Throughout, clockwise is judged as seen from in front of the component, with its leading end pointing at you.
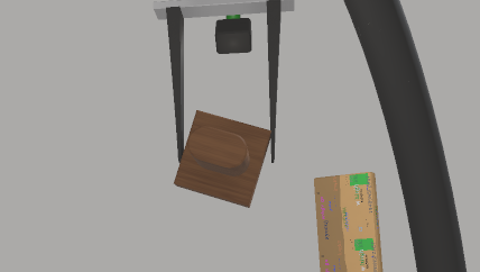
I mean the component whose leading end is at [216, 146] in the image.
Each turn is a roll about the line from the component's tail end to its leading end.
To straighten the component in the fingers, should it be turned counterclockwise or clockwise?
Counterclockwise
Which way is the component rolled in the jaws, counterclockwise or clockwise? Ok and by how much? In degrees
18 deg clockwise
